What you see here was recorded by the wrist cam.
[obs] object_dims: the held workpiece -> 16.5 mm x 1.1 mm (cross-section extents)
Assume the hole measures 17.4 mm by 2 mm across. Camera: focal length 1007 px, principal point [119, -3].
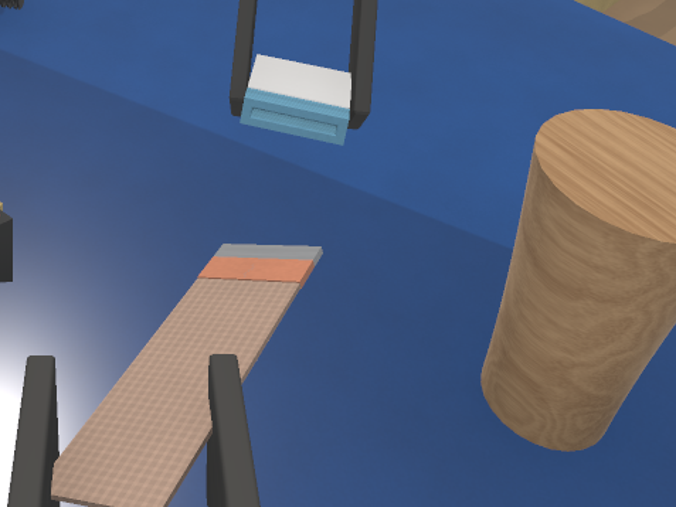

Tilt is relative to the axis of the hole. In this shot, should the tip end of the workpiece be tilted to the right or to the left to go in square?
It should be tilted to the left.

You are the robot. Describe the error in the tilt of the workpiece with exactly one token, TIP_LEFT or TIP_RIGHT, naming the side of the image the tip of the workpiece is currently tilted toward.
TIP_RIGHT

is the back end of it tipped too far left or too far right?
left

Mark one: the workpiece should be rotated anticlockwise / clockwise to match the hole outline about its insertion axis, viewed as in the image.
clockwise

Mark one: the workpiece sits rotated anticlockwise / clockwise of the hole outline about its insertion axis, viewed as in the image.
anticlockwise

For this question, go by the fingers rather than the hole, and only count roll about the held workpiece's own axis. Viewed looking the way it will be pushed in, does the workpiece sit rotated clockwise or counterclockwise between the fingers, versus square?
counterclockwise

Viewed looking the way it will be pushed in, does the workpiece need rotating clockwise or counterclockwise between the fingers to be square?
clockwise

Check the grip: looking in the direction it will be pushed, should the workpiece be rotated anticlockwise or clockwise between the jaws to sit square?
It should be rotated clockwise between the jaws.

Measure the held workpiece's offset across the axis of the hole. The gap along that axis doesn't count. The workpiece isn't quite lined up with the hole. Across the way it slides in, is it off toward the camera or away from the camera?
toward
